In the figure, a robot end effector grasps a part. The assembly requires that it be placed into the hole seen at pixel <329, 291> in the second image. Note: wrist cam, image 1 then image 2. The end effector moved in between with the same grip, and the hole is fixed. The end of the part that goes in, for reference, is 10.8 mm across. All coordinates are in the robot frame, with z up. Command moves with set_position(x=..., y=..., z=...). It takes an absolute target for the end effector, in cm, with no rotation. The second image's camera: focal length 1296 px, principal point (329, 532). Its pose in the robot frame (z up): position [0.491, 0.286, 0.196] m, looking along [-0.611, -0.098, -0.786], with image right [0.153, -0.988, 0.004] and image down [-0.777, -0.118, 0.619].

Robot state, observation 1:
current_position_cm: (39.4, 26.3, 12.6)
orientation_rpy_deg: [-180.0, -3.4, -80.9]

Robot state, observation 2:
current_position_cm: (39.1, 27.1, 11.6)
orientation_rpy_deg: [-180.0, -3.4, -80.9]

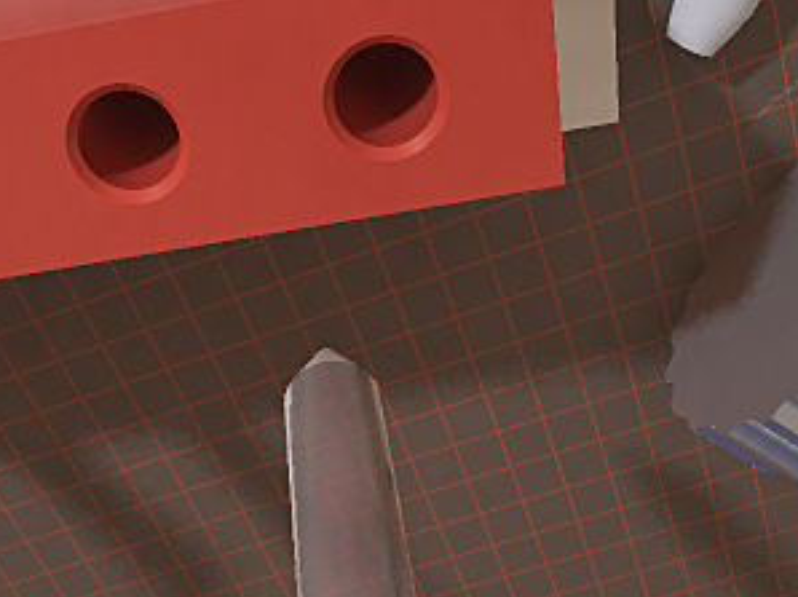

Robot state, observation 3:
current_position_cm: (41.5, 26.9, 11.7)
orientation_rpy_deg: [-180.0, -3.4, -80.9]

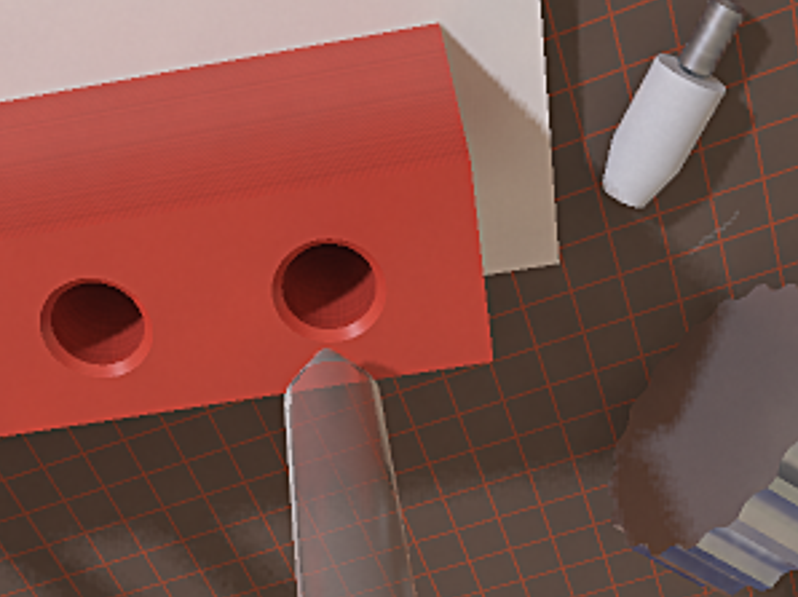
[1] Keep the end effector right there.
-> set_position(x=41.5, y=26.9, z=11.7)
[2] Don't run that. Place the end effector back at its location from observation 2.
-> set_position(x=39.1, y=27.1, z=11.6)
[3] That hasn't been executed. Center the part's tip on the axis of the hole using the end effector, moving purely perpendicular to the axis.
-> set_position(x=42.1, y=27.0, z=11.7)
